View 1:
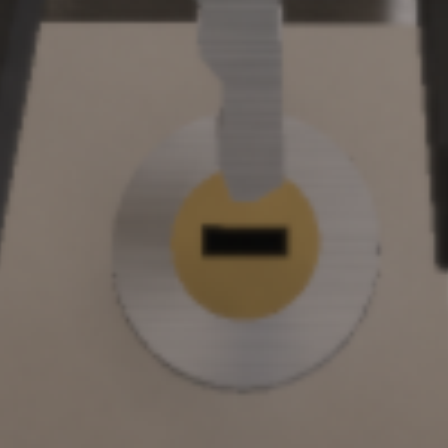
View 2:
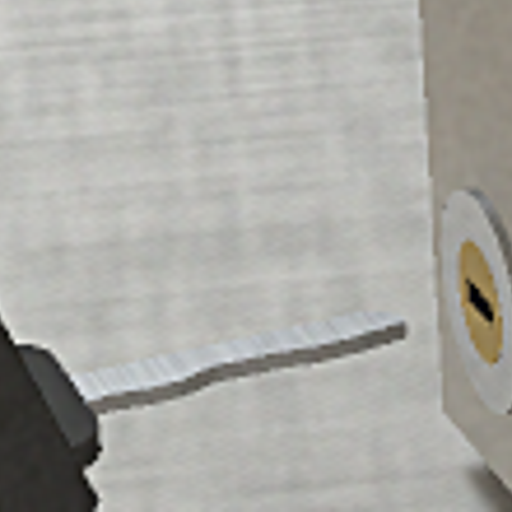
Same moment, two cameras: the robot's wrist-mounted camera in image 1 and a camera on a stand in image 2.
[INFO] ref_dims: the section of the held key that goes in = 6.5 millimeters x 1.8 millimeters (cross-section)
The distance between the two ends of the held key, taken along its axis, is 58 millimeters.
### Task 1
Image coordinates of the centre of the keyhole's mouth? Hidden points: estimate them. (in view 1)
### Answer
(245,241)

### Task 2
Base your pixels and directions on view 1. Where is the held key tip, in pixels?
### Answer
(244,189)

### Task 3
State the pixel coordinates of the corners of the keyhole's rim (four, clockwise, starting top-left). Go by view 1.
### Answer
(202,225), (289,225), (288,257), (201,257)

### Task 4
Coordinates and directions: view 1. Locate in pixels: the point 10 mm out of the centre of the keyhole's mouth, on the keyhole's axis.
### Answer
(243,188)

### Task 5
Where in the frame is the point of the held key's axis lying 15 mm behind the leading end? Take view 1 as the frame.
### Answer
(240,102)

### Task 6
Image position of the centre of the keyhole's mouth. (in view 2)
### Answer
(480,302)

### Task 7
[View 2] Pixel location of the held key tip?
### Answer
(403,325)

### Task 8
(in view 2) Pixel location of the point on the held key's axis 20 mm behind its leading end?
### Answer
(211,368)

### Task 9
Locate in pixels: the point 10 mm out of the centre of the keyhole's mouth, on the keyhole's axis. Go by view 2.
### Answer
(386,323)

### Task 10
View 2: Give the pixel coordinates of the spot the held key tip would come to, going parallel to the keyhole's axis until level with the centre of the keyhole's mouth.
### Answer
(480,308)

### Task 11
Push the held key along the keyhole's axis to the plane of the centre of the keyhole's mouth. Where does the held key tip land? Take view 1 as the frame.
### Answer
(246,232)

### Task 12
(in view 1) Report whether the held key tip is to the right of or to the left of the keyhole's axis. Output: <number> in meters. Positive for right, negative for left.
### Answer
+0.0001
